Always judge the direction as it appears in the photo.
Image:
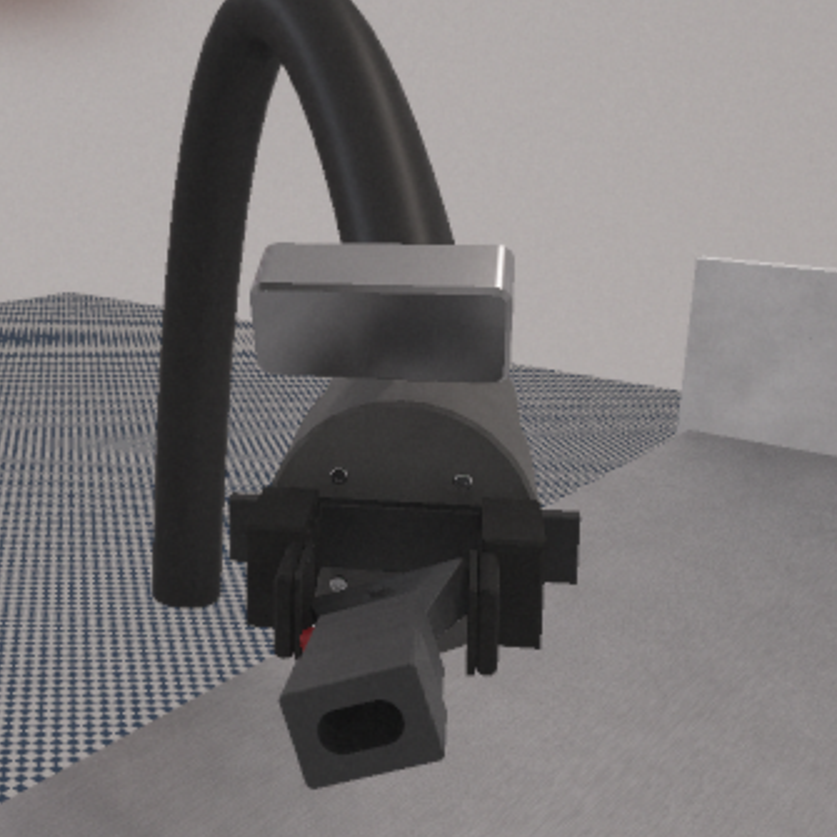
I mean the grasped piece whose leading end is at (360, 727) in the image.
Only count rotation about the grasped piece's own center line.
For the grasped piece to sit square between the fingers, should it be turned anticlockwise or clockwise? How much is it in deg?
19 degrees clockwise
